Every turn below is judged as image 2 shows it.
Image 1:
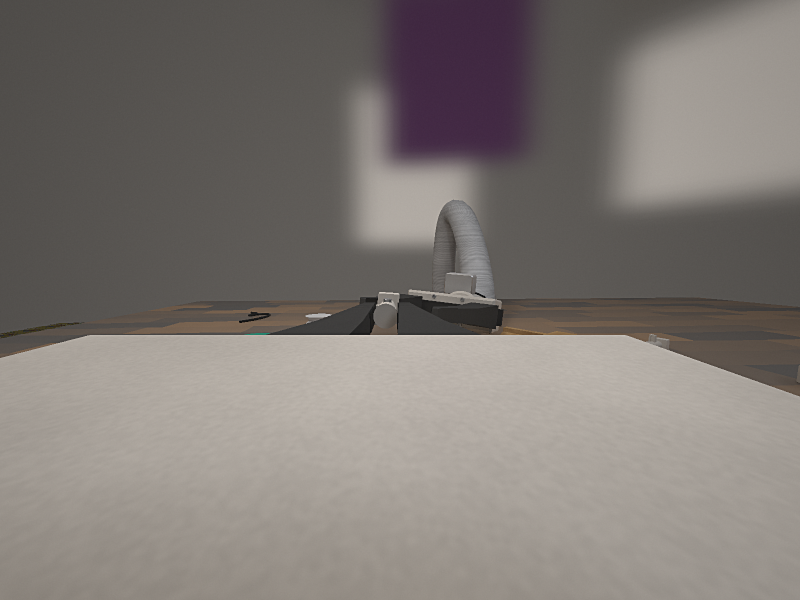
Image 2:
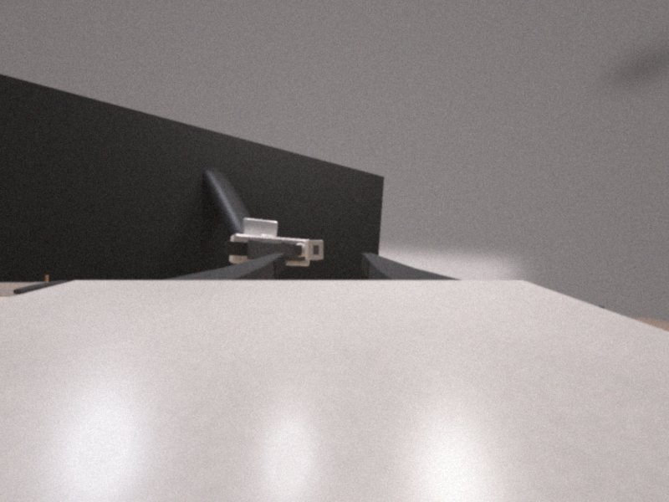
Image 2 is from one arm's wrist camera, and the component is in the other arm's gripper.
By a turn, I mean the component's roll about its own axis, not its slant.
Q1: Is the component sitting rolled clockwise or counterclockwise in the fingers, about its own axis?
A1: counterclockwise
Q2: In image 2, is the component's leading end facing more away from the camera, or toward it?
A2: toward
